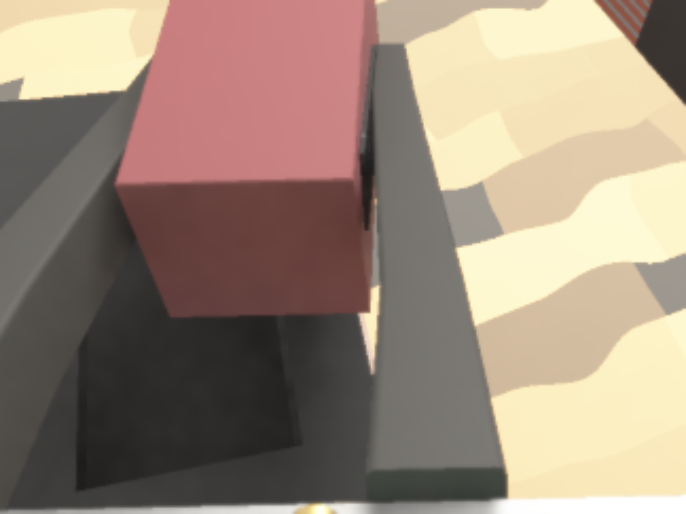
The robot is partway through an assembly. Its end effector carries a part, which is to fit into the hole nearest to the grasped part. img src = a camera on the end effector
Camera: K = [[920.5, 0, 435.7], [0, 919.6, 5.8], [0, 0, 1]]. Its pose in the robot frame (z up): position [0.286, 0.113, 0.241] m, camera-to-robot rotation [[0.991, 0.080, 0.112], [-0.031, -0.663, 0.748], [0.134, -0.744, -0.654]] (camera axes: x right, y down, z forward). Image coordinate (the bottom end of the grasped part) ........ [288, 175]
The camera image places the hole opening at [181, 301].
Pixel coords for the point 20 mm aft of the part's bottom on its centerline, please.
[273, 104]
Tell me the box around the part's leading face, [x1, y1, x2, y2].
[170, 63, 380, 318]
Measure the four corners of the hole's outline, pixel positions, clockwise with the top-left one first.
[81, 183], [259, 162], [303, 445], [75, 492]
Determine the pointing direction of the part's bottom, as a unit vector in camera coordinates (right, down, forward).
[0.02, 0.74, 0.68]
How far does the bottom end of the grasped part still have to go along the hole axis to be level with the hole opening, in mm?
13 mm
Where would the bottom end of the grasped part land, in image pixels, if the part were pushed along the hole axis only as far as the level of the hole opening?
[286, 215]
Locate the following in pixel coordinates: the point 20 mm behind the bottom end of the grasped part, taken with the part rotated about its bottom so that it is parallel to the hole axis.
[291, 103]
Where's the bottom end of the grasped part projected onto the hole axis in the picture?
[178, 261]
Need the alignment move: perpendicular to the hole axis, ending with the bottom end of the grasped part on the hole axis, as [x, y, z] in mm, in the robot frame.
[-16.9, -19.6, 0.0]
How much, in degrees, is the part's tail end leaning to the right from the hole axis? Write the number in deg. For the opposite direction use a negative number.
-9
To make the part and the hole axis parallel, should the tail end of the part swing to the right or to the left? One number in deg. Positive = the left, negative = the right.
-9
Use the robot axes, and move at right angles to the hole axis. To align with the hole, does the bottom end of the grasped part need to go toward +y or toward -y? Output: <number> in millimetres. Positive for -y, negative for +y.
+20
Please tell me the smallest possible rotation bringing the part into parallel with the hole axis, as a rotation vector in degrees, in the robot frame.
[-1, 9, 0]
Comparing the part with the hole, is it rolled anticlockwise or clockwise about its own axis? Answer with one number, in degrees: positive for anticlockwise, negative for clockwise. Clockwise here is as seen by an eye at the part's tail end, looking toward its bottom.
-14
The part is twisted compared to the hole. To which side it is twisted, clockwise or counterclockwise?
Clockwise
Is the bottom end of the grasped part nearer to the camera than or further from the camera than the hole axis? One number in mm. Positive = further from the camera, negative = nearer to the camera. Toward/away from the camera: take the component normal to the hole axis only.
+17
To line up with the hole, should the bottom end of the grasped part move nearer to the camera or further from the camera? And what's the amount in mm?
17 mm nearer
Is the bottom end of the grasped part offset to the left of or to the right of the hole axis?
right
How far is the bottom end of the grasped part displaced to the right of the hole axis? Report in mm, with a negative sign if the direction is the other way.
+19
